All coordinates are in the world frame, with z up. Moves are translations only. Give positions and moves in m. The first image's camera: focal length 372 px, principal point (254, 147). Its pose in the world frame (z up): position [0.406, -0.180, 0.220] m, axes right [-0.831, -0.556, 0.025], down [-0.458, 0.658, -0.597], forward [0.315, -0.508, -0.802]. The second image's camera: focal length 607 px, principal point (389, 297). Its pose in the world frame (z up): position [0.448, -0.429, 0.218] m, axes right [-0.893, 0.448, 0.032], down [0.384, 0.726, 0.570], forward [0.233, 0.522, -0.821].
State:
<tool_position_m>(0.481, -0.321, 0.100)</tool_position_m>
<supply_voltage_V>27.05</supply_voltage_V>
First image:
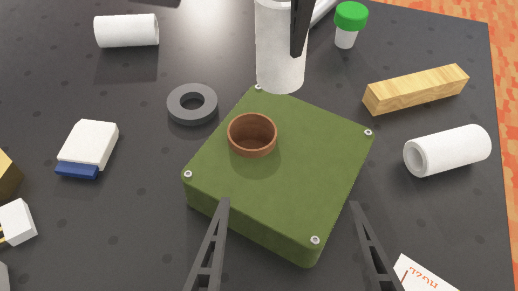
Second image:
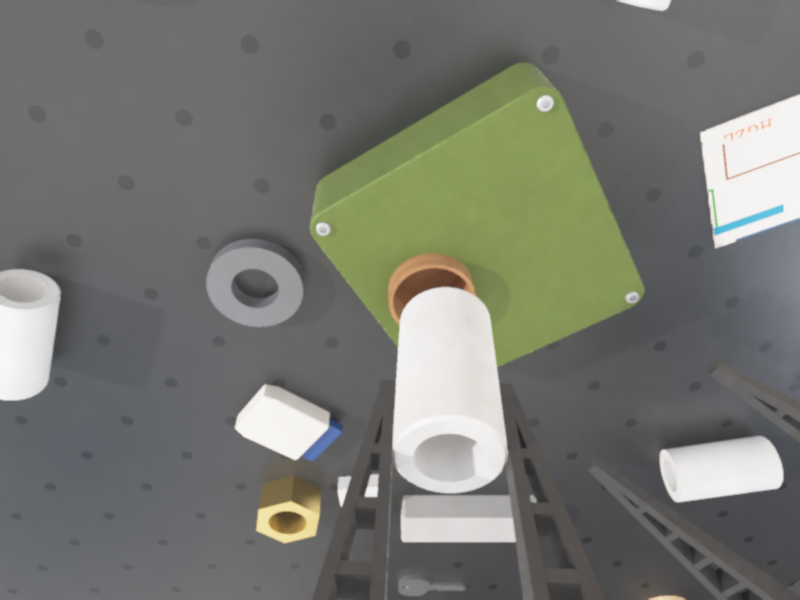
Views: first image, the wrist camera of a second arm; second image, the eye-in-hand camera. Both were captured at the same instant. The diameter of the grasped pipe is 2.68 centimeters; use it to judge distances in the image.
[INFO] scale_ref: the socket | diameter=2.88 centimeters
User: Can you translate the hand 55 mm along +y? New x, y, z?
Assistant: (0.481, -0.266, 0.100)
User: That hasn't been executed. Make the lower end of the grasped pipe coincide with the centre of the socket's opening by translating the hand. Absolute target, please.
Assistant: (0.489, -0.305, 0.063)
